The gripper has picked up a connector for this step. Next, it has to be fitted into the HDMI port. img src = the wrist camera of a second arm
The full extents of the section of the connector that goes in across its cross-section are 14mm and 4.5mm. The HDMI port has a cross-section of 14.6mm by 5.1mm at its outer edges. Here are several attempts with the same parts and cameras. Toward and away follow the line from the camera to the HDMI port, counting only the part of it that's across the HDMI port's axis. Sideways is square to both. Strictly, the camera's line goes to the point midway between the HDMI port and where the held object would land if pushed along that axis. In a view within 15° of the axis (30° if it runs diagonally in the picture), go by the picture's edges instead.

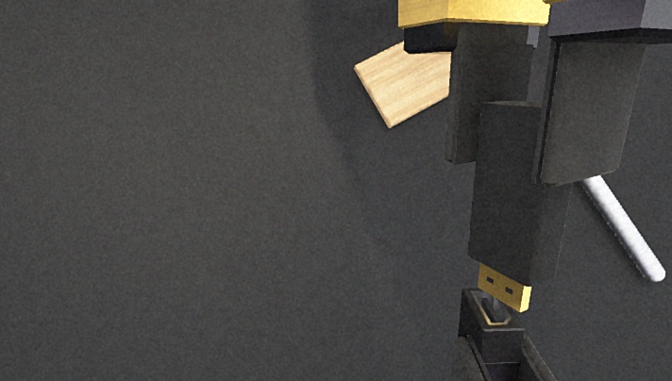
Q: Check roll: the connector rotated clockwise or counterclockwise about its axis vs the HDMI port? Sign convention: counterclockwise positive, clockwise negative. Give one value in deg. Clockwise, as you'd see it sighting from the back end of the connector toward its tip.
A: +27.7

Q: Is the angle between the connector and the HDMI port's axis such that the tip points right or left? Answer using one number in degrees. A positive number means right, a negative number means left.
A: -0.1

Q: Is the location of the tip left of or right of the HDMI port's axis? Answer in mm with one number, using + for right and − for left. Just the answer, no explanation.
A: +2.7

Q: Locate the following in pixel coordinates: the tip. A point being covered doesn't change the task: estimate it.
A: [503, 297]

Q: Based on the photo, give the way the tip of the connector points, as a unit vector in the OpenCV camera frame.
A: [0.02, 0.93, 0.37]

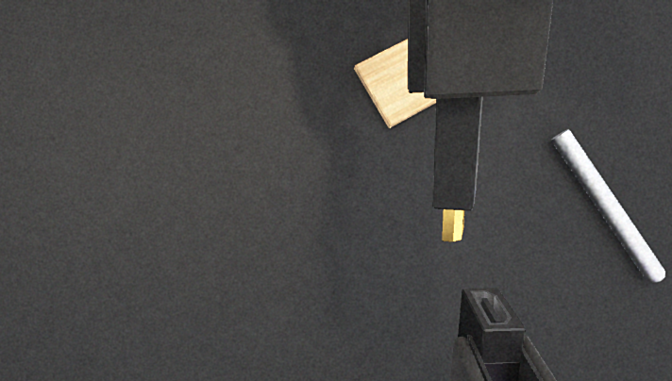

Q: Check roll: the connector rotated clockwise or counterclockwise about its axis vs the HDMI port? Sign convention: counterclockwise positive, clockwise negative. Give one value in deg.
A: -18.9

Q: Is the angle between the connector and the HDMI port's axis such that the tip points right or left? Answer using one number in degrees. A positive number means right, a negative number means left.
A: +1.2

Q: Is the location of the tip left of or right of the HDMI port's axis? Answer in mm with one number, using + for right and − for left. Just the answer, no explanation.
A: -11.2

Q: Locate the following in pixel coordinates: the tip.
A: [453, 232]

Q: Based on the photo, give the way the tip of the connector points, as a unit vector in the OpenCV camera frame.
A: [0.03, 0.94, 0.33]

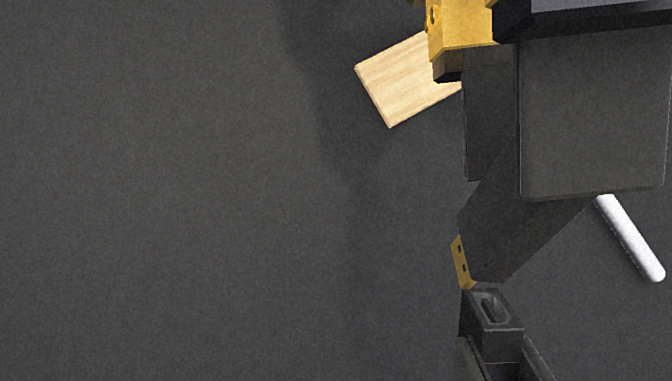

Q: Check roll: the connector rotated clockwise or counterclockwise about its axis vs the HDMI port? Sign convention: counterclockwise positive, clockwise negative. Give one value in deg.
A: +5.0

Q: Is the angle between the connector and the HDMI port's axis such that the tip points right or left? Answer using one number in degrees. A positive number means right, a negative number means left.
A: -23.8

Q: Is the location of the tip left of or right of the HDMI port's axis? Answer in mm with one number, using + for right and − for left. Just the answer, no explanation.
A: -8.5

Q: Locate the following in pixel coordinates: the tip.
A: [462, 267]

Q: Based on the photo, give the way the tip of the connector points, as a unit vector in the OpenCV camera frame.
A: [-0.24, 0.60, 0.76]

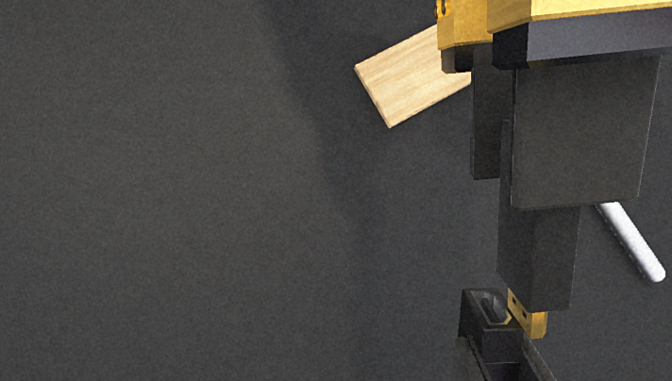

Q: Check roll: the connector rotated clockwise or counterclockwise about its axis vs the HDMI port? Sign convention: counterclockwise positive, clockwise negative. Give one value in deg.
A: 0.0

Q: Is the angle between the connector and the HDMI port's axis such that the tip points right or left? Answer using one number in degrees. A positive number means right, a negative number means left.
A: +4.2

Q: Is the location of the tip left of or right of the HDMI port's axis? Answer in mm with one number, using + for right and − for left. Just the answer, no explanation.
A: +8.9

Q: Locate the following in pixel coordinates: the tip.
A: [527, 321]

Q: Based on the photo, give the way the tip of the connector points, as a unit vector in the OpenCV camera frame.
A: [0.10, 0.93, 0.35]

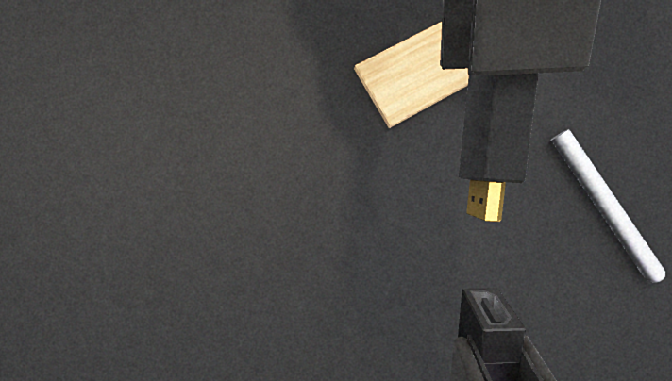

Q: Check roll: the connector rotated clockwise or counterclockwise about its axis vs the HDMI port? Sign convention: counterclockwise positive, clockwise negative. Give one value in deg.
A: 0.0

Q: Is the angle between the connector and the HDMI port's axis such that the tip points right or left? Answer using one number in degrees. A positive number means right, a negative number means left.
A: 0.0

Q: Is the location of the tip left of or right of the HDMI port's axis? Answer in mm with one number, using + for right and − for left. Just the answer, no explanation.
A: -4.1

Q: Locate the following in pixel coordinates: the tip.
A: [484, 217]

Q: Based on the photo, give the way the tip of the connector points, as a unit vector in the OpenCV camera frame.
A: [-0.06, 0.99, 0.15]

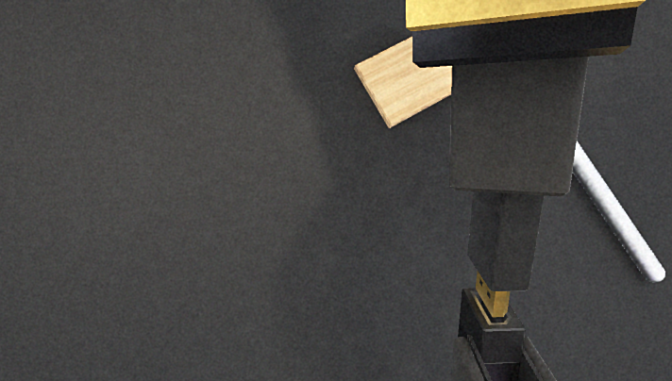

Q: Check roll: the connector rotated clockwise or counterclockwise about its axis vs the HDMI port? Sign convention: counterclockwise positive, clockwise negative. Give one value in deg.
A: 0.0

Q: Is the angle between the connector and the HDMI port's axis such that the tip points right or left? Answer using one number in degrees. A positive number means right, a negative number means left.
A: 0.0

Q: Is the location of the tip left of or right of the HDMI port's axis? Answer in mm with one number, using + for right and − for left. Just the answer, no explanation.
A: 0.0

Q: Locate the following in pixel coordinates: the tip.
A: [491, 302]

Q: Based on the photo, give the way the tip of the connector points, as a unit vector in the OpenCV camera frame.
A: [0.02, 0.93, 0.37]

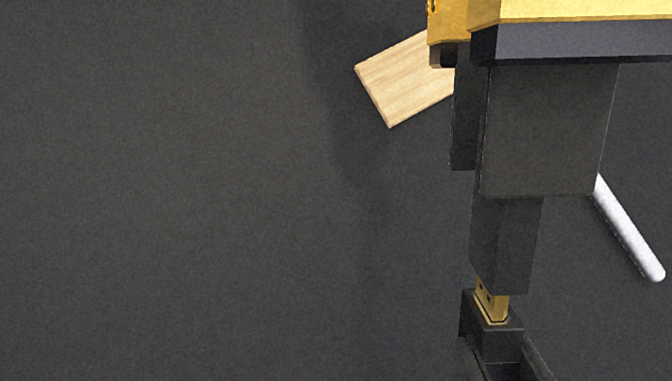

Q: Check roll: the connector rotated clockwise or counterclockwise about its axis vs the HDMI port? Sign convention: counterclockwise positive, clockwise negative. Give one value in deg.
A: 0.0

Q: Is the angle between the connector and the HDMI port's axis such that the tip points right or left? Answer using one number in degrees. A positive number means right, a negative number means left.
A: 0.0

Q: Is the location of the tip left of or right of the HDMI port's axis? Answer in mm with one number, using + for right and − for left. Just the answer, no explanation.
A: 0.0

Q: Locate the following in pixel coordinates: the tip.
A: [491, 306]

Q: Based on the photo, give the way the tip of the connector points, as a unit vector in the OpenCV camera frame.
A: [0.02, 0.93, 0.37]

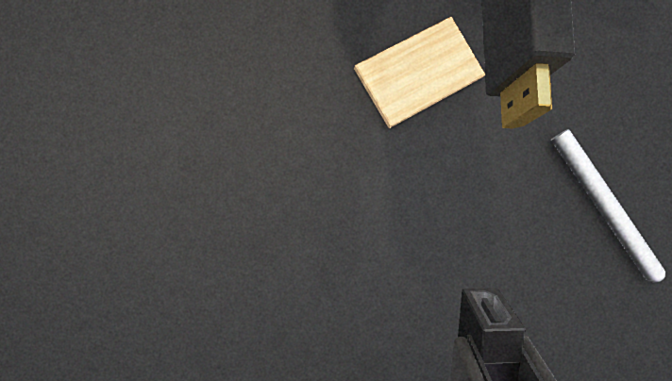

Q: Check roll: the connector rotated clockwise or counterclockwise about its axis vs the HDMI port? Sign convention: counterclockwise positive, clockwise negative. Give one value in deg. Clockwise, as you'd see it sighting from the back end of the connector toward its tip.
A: +8.6

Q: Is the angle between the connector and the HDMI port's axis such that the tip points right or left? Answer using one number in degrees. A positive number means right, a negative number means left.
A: +9.6

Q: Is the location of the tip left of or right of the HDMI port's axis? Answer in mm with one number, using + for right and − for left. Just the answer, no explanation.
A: +2.8

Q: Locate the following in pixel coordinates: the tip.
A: [528, 118]

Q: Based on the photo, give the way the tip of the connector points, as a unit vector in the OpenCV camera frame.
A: [0.02, 1.00, -0.09]
